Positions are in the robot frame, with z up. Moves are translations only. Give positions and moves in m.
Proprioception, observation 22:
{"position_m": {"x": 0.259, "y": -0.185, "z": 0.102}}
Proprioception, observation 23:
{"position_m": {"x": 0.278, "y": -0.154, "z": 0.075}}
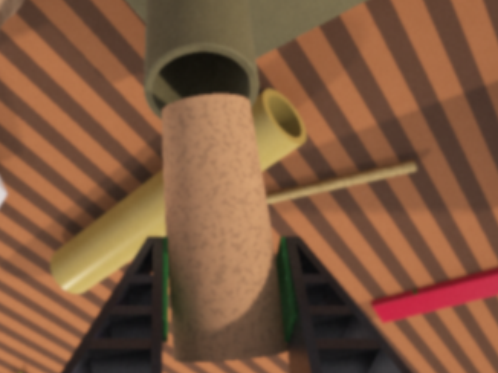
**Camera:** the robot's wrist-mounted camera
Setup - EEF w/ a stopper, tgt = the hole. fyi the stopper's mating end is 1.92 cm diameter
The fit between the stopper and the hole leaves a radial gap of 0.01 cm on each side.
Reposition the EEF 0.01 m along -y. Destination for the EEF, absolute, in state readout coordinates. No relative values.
{"x": 0.278, "y": -0.164, "z": 0.075}
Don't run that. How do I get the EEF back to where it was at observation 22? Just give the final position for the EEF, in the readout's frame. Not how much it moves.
{"x": 0.259, "y": -0.185, "z": 0.102}
